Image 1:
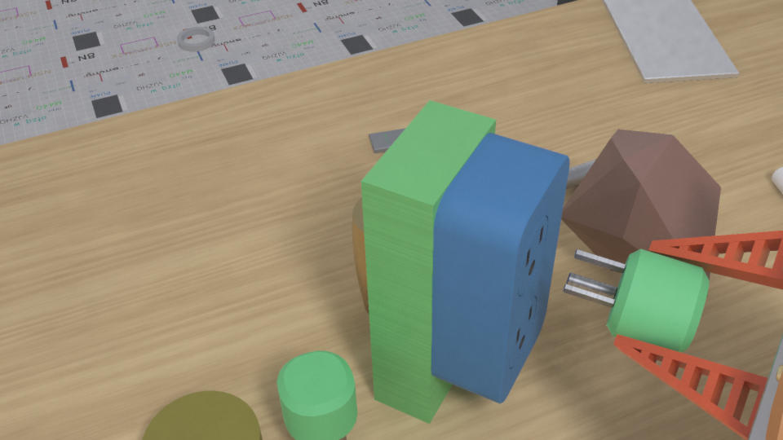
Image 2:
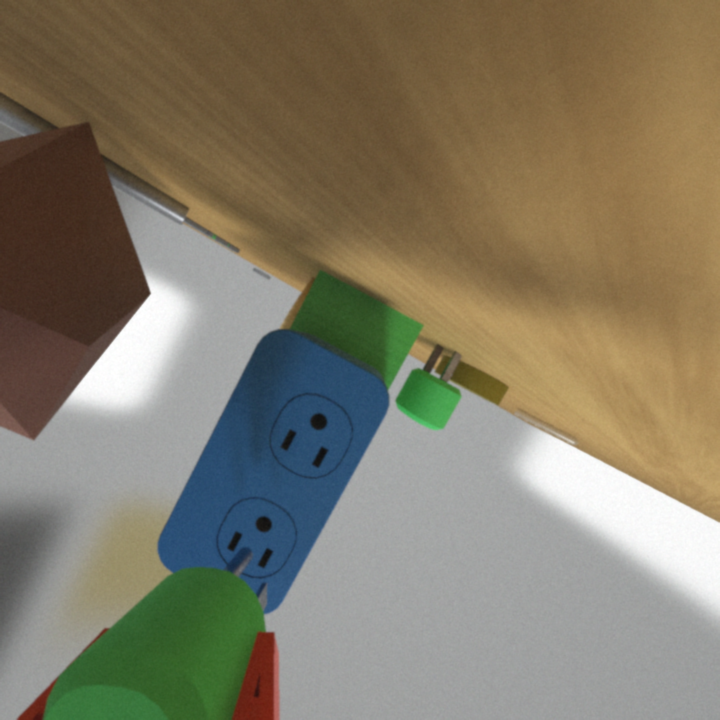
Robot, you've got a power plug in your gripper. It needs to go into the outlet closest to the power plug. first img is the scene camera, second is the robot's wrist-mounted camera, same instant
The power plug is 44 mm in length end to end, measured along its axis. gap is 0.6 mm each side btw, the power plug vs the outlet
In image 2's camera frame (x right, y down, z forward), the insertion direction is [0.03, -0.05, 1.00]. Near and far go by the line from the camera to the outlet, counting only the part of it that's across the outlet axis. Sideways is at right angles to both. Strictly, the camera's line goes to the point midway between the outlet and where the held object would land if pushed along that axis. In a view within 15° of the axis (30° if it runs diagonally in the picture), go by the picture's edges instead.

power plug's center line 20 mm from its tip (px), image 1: (625, 292)
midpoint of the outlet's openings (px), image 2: (256, 537)
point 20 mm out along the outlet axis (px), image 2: (228, 585)
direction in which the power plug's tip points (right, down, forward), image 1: [-0.93, -0.30, 0.23]
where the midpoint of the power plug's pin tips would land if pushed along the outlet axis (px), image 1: (530, 261)
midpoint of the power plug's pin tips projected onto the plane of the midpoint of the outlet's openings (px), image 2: (262, 542)
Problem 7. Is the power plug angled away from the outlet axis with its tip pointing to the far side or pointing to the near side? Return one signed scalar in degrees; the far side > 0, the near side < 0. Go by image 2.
4
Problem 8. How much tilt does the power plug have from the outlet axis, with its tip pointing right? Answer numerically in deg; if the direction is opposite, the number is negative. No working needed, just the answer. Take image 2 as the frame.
6
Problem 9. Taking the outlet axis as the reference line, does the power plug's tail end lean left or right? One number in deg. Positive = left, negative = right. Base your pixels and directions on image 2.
6
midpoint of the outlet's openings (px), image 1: (533, 256)
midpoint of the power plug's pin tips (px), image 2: (245, 573)
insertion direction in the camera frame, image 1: [-0.88, -0.31, 0.36]
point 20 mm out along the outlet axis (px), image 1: (587, 275)
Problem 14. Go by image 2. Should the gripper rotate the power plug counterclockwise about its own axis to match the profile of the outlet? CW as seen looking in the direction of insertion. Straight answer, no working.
no
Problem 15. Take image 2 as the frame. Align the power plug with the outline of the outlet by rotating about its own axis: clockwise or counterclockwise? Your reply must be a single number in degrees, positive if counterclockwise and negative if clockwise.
-29
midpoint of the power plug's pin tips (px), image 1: (568, 274)
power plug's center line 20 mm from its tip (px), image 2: (204, 631)
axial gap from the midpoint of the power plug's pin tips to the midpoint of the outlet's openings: 14 mm
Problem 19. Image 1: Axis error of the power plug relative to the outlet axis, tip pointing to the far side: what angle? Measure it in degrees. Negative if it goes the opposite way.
-7
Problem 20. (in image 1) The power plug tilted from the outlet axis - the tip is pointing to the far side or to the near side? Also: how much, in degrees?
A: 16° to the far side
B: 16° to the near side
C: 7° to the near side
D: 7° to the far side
C
